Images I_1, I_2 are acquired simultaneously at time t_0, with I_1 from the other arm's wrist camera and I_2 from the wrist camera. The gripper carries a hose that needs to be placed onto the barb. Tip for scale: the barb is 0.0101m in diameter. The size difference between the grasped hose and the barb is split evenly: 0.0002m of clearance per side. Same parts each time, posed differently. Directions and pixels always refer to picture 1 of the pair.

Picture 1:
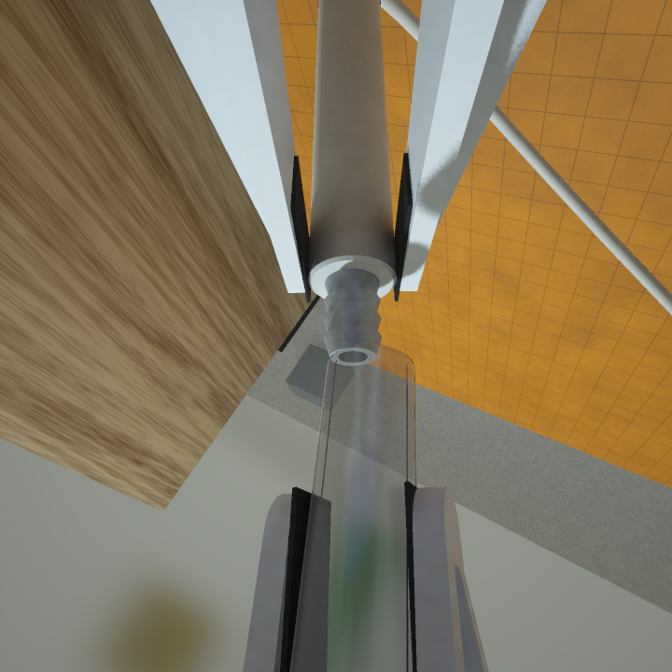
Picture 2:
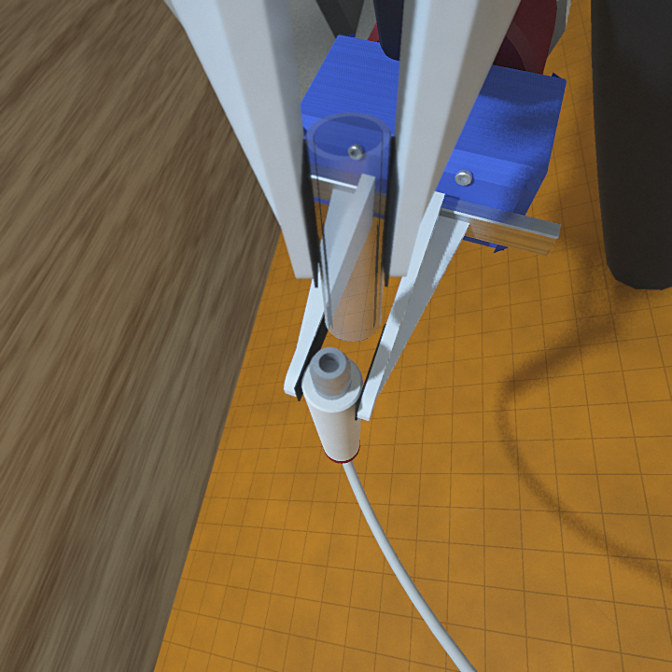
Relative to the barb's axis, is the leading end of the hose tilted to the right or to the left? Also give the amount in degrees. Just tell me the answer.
4° right

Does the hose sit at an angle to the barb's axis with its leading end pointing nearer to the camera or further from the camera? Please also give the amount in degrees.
11° further

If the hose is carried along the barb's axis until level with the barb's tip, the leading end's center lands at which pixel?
[370, 331]

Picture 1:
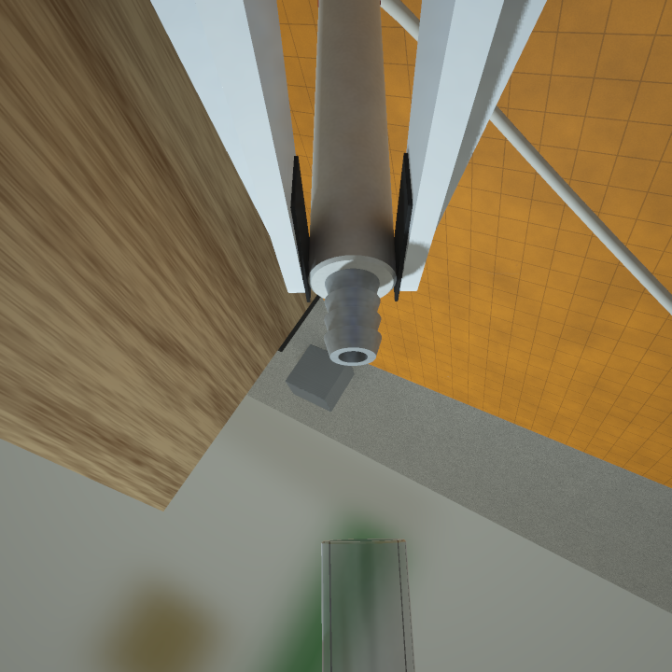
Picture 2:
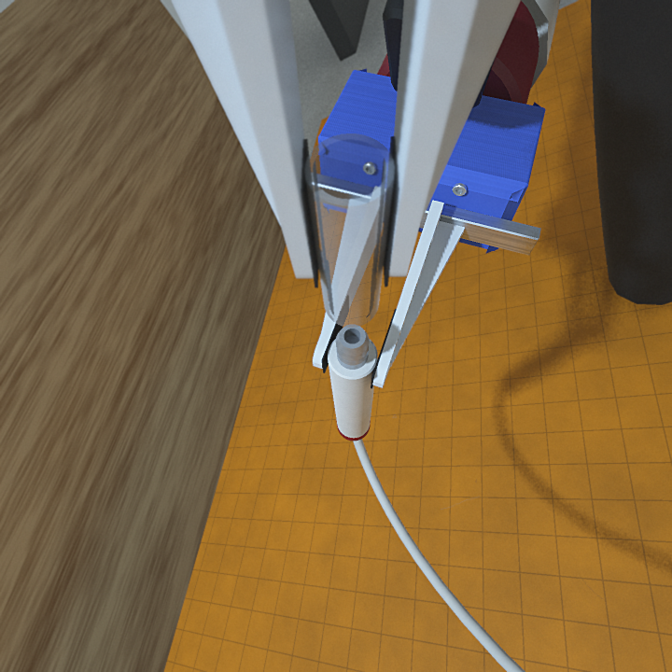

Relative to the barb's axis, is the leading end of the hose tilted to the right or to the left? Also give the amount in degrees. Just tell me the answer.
1° left

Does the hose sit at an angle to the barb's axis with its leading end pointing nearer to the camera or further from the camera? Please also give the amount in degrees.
4° nearer

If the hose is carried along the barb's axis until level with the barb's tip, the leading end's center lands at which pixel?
[360, 366]

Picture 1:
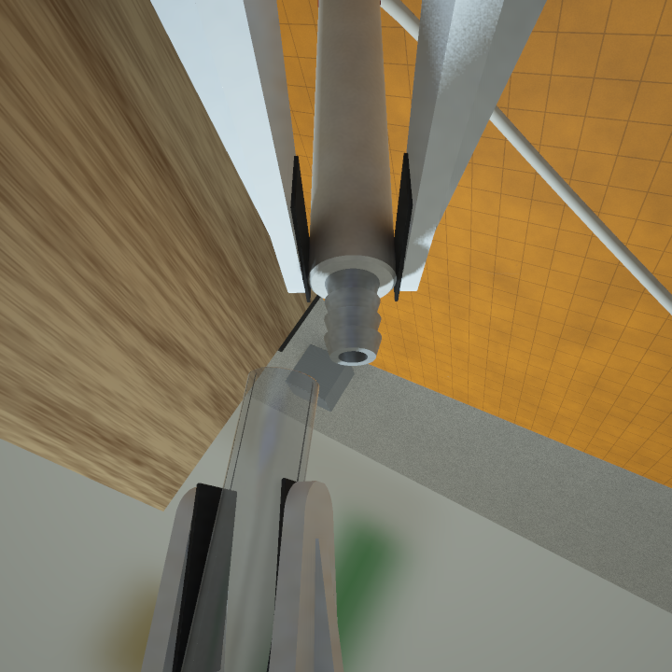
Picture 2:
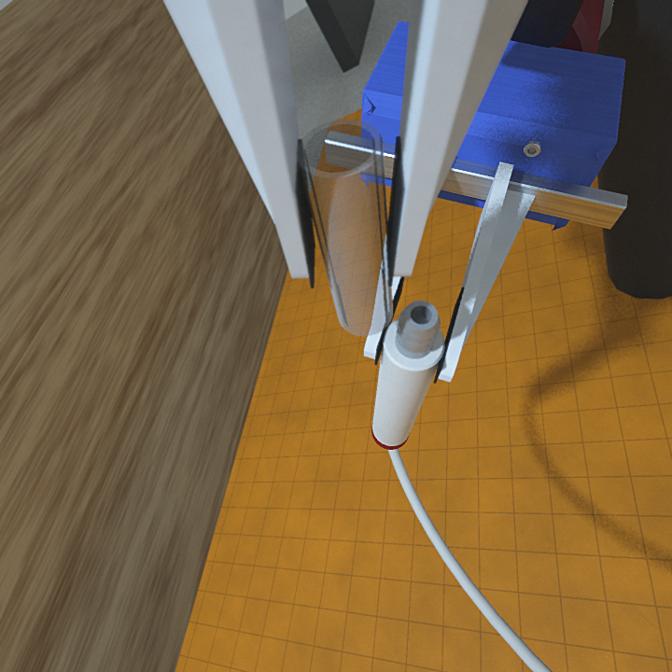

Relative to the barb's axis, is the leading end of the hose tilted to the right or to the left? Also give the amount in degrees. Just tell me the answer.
7° right

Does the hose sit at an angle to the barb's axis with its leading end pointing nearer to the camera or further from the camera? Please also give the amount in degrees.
1° further

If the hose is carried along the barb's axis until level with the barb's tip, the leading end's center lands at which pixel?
[284, 368]

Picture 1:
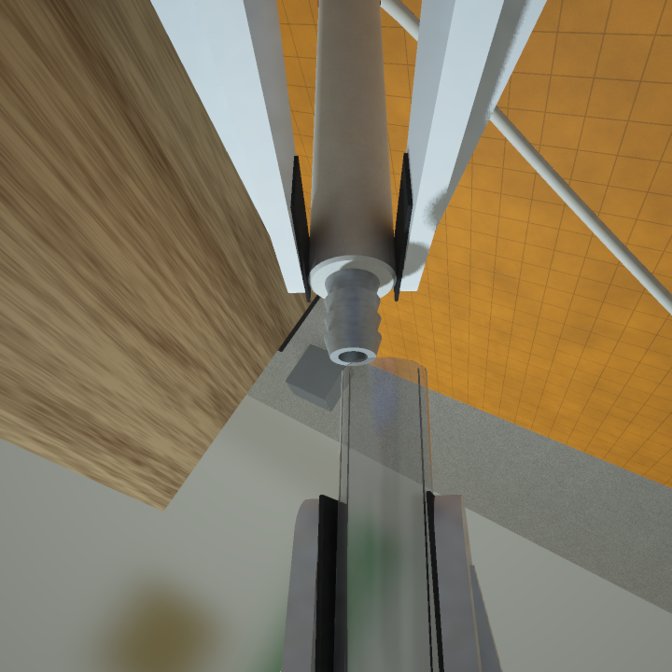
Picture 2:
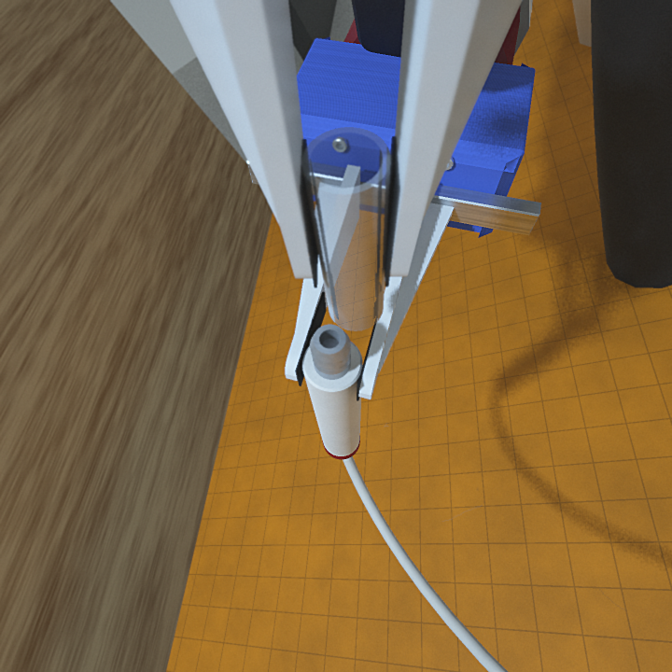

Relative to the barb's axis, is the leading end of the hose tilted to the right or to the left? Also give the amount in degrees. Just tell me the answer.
2° right

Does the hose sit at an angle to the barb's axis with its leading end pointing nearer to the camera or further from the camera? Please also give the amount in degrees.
2° nearer

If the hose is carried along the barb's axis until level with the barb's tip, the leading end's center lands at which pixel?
[382, 338]

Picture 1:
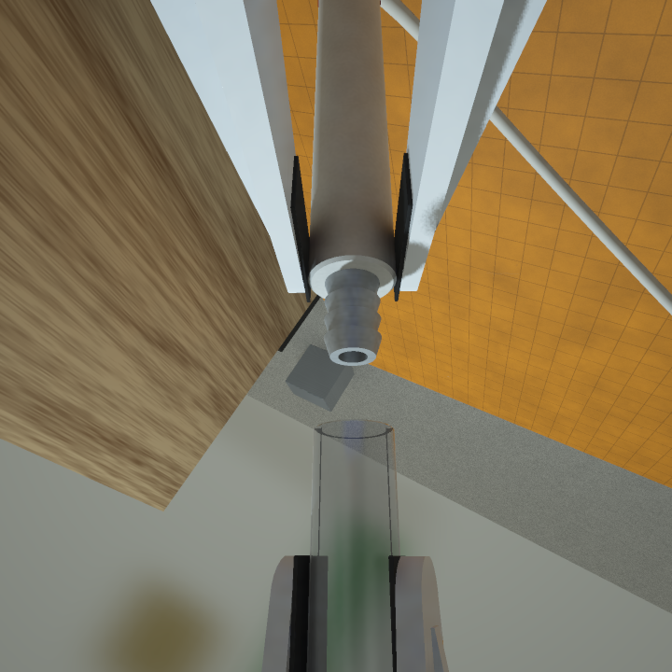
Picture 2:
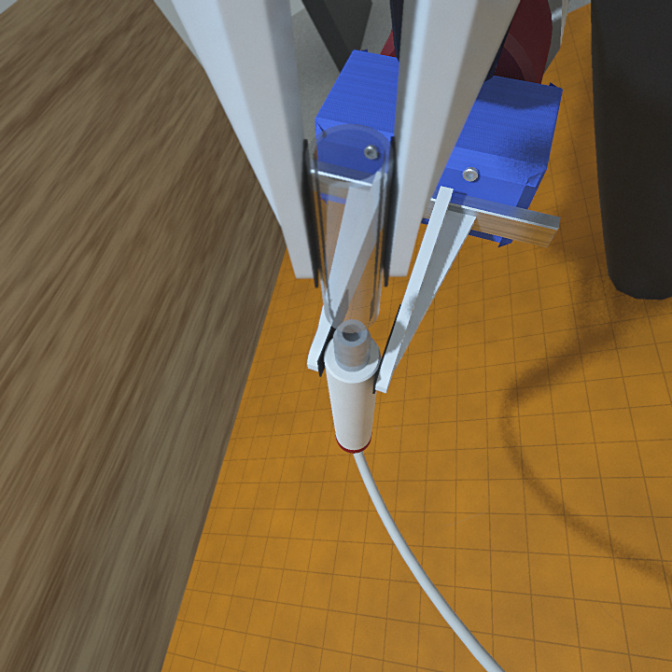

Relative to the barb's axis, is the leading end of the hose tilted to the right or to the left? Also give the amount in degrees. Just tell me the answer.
0°

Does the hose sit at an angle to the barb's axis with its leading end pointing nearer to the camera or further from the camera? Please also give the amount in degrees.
0°

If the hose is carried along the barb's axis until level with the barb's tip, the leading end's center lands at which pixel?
[352, 357]
